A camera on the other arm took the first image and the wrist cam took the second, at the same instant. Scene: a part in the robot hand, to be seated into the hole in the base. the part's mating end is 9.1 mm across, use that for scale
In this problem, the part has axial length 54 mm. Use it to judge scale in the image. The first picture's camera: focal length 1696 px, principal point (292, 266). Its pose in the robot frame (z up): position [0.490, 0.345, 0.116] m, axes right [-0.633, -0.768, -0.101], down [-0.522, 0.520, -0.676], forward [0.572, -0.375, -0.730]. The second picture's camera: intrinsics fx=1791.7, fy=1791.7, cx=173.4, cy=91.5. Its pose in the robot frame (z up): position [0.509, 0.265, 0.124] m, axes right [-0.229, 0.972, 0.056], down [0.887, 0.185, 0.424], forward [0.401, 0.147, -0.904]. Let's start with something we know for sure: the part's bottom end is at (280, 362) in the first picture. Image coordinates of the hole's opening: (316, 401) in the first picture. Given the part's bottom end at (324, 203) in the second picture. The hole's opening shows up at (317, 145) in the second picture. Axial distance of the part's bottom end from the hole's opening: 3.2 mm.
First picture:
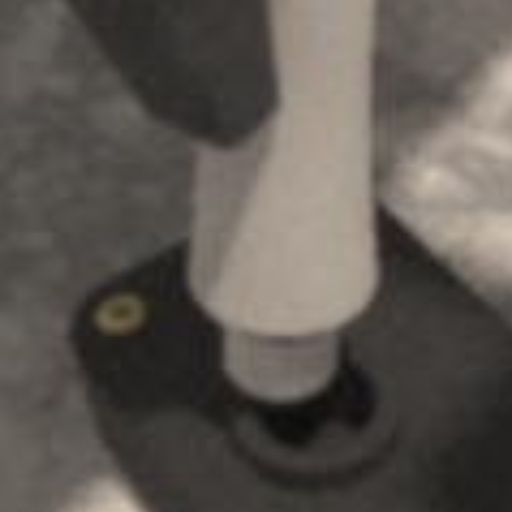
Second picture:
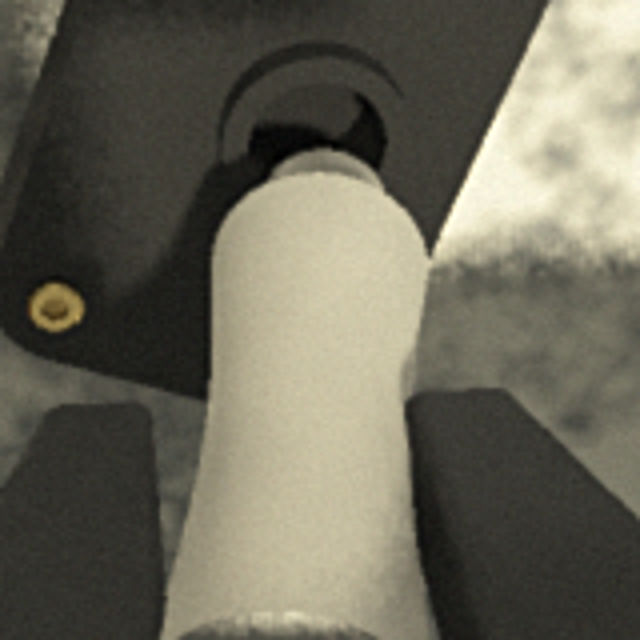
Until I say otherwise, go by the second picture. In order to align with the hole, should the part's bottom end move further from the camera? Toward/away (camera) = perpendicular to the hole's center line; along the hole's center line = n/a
No
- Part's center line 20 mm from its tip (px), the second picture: (313, 347)
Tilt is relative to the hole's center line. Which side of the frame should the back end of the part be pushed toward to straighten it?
Right
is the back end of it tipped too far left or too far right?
left
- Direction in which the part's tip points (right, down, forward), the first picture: [-0.02, 0.76, 0.65]
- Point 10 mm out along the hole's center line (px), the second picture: (336, 210)
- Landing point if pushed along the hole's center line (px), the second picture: (318, 183)
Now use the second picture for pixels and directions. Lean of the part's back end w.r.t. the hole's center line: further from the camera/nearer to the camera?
Nearer
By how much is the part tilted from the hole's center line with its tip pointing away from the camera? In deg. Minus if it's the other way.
+4
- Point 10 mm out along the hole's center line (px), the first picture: (304, 323)
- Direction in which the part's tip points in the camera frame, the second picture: [0.11, -0.40, 0.91]
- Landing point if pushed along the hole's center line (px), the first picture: (285, 386)
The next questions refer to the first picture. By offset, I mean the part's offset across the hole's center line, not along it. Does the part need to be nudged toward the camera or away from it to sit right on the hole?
Toward it
